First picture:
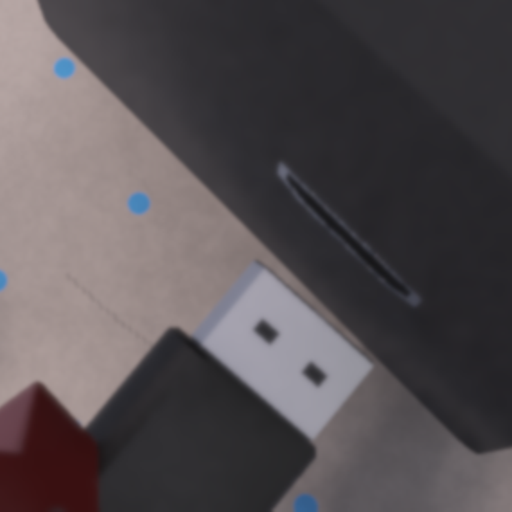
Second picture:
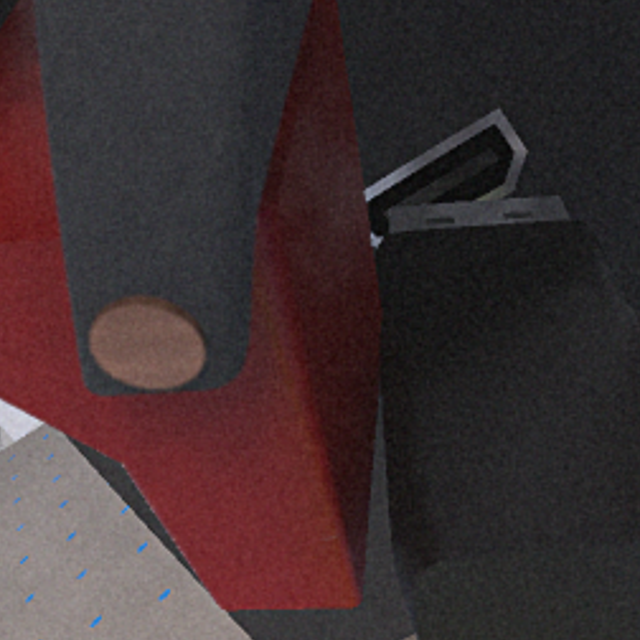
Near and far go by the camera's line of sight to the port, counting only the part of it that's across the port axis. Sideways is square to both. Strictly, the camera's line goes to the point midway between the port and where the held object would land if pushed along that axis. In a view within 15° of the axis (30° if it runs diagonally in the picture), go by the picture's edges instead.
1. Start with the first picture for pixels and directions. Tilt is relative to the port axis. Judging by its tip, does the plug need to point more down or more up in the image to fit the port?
down

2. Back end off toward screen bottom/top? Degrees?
Toward screen bottom, 6°

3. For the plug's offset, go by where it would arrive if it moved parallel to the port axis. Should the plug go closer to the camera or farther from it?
Closer

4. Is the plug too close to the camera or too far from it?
Too far

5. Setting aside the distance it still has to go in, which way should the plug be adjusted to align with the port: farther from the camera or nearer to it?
Nearer

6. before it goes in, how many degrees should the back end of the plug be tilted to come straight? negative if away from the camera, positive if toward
+5°

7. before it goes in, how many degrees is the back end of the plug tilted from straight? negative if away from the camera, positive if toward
-5°

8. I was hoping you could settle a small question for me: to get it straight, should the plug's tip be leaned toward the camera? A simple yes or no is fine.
No

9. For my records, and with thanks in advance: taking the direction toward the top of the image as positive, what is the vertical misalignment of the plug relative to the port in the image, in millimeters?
-2.3 mm

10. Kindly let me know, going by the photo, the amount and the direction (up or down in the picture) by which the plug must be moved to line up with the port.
Up, 2.3 mm

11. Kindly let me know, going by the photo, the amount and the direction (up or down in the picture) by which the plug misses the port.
Down, 2.3 mm
